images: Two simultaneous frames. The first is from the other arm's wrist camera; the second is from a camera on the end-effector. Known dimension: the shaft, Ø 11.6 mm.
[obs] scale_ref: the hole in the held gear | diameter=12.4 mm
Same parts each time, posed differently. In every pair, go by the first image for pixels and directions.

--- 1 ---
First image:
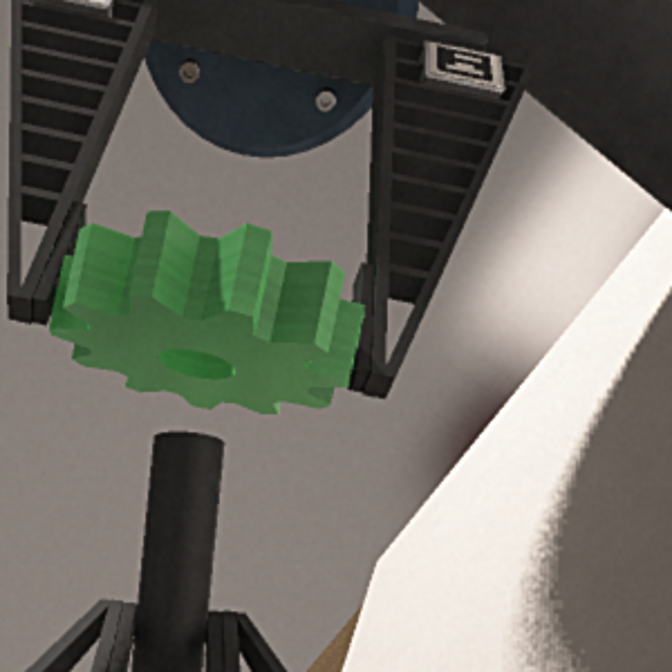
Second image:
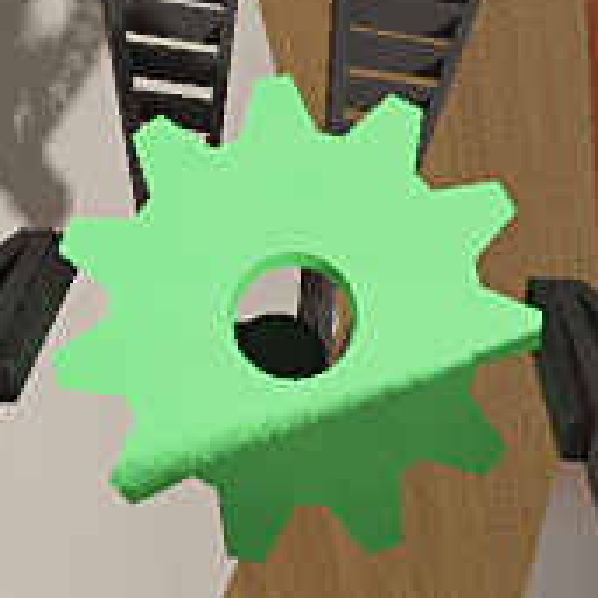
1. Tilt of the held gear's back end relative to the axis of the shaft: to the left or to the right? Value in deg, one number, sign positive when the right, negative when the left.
7
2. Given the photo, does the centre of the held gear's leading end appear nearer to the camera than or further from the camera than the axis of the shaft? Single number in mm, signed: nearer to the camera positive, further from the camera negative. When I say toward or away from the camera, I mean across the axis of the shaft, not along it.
3.6
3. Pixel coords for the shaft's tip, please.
[189, 440]
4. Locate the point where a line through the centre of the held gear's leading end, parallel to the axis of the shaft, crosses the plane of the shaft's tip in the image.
[190, 435]

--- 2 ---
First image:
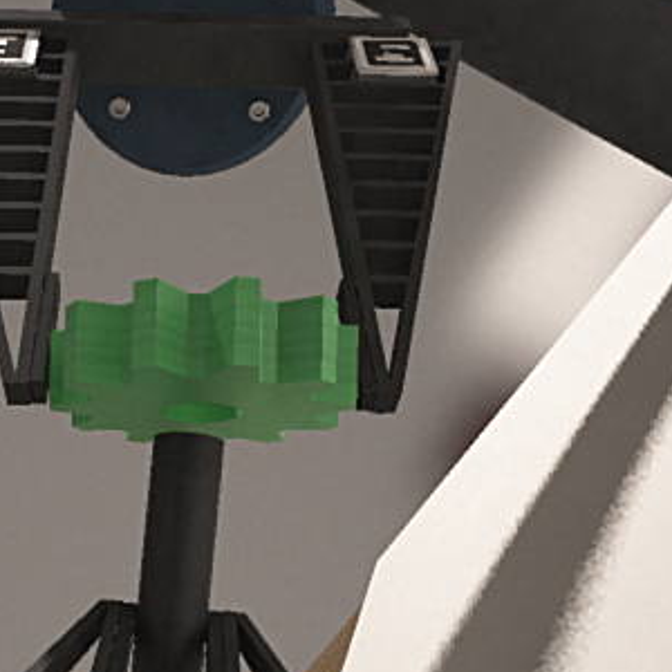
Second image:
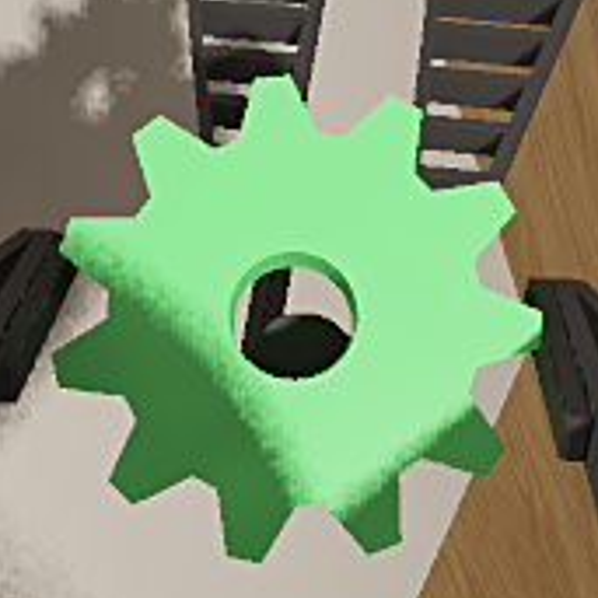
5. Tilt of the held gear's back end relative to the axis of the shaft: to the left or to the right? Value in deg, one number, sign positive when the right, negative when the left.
-4
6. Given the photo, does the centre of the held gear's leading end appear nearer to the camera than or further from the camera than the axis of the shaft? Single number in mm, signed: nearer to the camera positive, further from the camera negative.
3.9
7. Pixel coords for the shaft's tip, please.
[189, 440]
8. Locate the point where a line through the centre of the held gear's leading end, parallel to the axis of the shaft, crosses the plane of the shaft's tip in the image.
[198, 435]

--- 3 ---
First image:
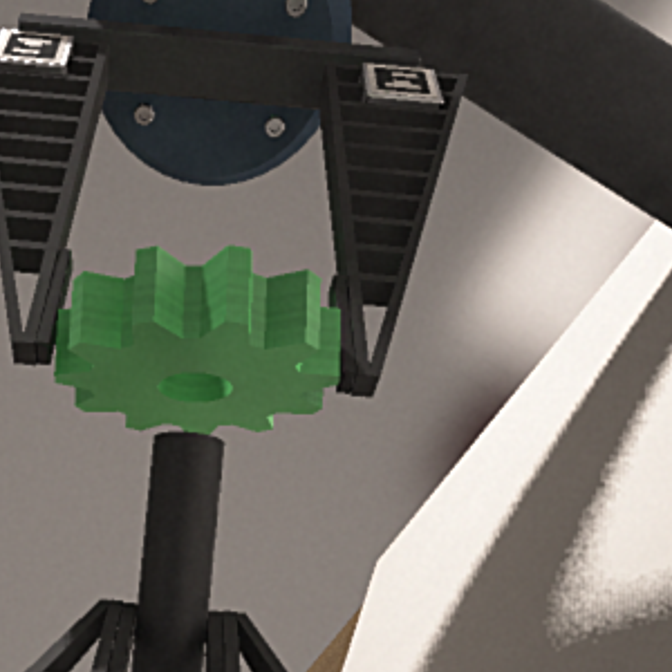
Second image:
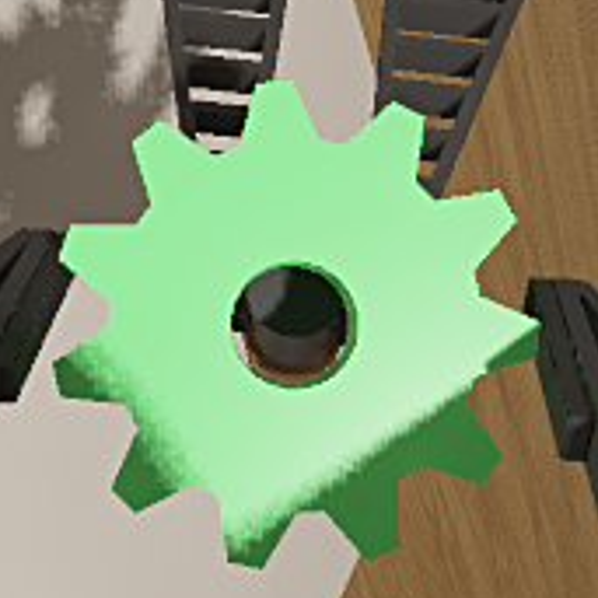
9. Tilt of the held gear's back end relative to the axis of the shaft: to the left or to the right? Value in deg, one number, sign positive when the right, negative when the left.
-3
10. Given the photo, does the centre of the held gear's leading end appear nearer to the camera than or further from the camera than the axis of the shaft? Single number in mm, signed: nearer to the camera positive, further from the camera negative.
-5.4
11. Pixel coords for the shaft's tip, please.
[189, 440]
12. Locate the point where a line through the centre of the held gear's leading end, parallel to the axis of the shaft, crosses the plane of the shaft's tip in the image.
[189, 448]

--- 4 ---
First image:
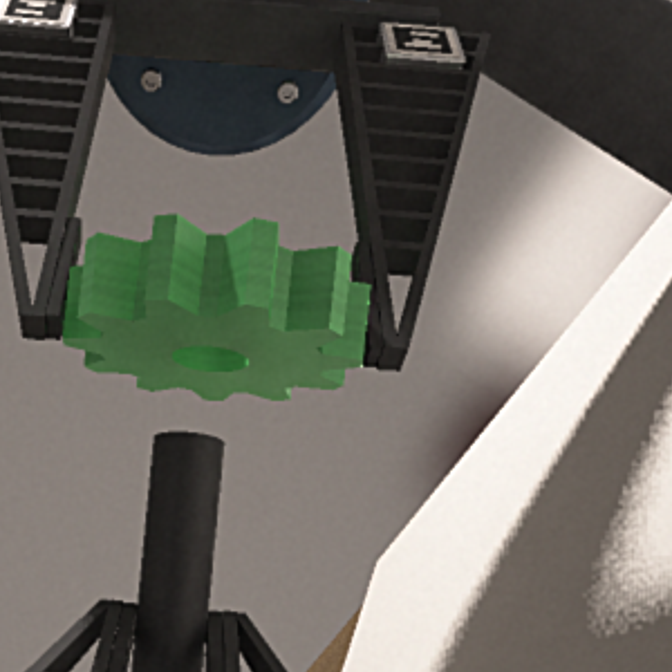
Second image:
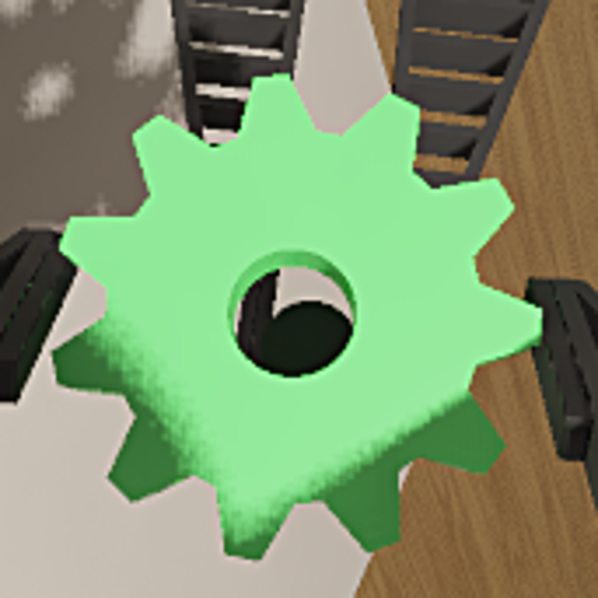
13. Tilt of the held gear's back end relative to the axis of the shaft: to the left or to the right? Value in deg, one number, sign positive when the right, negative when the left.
1
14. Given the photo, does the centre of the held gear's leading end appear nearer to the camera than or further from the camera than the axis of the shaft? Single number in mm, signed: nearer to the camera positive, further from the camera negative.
1.5
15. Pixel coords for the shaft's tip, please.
[189, 440]
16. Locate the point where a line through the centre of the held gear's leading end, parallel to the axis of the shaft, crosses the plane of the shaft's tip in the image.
[202, 439]
